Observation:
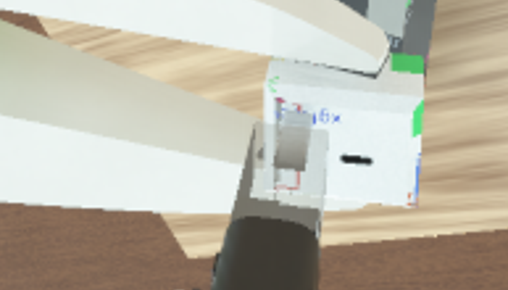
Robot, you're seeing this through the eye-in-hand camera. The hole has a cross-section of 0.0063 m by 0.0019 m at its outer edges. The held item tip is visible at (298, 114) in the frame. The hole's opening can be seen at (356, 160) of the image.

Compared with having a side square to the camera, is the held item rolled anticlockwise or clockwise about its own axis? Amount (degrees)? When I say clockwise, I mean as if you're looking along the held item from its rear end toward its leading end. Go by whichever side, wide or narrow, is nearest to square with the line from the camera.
7° anticlockwise
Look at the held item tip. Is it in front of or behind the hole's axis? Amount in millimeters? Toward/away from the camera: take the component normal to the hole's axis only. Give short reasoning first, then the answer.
Leading end at (298, 114), hole at (356, 160)
Gap along the axis ≈ 0.4 mm
Pushed straight in, it lands at (298, 113)
Its miss has a component of 36.4 px toward the viewer
Scale that way ≈ 4.52 px/mm
Offset = 36.4 / 4.52 = 8.1 mm
Answer: 8.1 mm in front
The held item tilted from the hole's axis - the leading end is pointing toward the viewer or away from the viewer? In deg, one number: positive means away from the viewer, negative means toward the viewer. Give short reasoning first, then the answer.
Leading end at (298, 114)
30 mm back along its center line: (277, 227)
If it were straight, that would be at (277, 230)
The difference has a component of 3.2 px toward the viewer
At about 5.23 px/mm, that's 3.2 / 5.23 = 0.6 mm
Its rear end leans asin(0.6 / 30) = 1° that way, so its leading end points away from the viewer
Answer: 1
